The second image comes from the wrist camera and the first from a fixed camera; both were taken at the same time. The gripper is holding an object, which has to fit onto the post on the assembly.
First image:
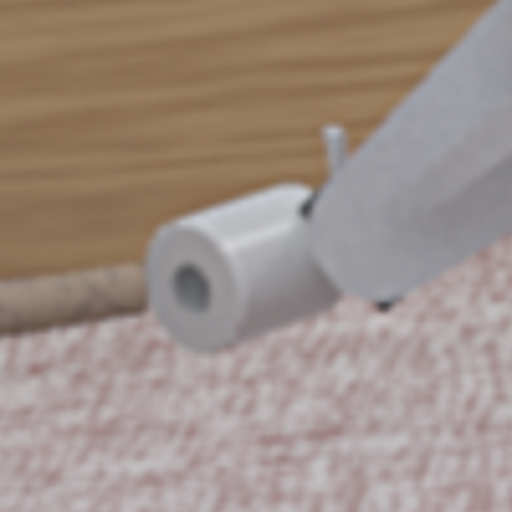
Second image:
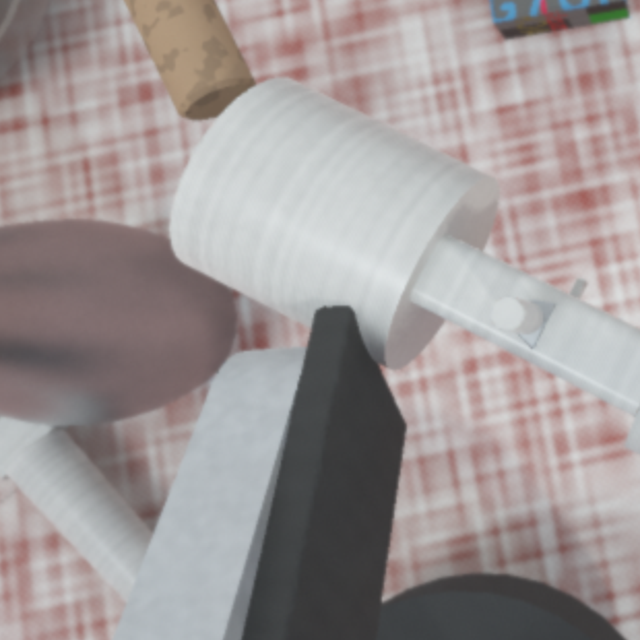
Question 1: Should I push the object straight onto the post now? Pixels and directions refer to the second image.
Not yet. Tilt the object's rear end 33° left and 12° to the far side, pivoting on its leading end. Move the object 0.7 mm right and 0.9 mm to the near side. Then guide it straight on.
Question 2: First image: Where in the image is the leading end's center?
[191, 289]
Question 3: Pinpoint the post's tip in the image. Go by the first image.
[144, 288]
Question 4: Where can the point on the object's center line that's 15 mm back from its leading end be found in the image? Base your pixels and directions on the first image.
[299, 252]
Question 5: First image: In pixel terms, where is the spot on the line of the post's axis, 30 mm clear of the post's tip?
[446, 237]
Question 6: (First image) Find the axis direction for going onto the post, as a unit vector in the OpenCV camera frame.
[-0.95, 0.14, -0.27]
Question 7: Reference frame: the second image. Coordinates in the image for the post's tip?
[219, 102]
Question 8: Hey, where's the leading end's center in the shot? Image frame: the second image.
[239, 169]
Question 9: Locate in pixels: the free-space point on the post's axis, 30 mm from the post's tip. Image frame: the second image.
[428, 529]
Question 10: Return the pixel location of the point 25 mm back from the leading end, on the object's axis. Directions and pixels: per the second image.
[584, 342]
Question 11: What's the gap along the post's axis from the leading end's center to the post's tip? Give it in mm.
4.3 mm
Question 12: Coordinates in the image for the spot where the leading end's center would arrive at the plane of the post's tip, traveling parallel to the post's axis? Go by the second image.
[211, 112]
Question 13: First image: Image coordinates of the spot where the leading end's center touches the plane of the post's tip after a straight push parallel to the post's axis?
[147, 297]
